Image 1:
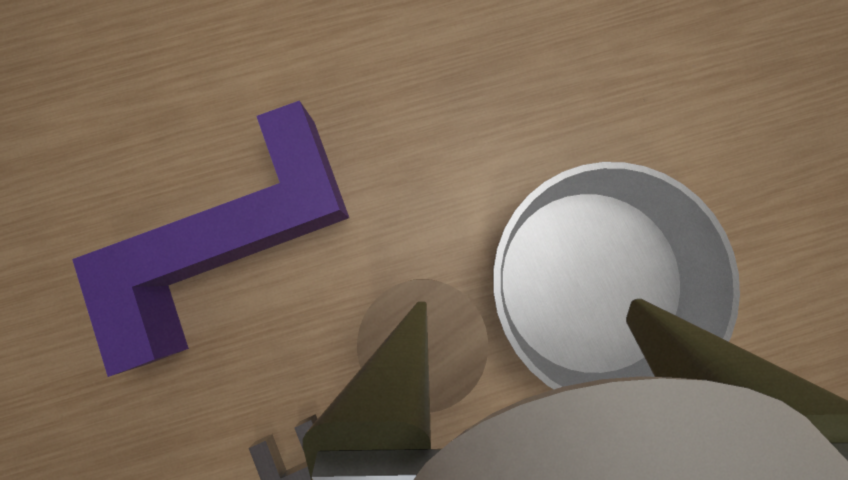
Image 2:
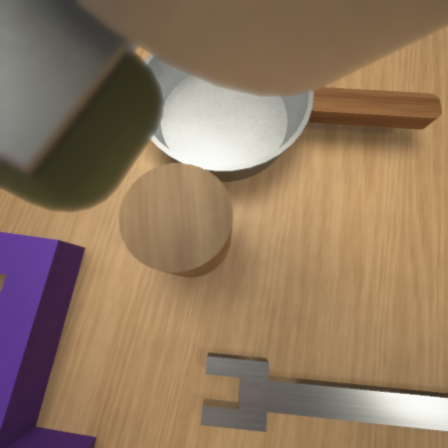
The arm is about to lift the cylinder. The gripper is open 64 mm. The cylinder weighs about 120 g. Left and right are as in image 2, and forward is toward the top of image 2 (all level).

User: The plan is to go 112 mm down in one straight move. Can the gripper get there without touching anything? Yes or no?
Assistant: No
